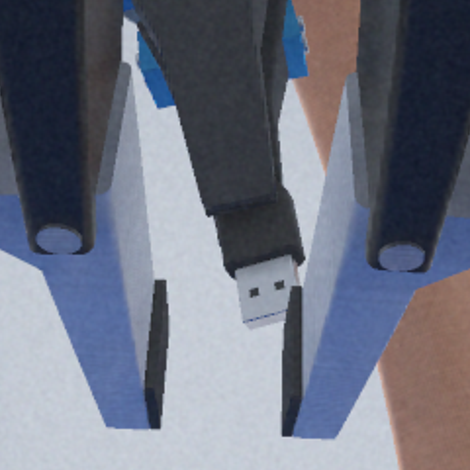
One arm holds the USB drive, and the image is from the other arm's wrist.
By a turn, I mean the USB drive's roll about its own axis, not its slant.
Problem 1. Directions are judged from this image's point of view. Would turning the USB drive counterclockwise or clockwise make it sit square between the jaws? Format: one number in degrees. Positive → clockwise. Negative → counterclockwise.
9.4
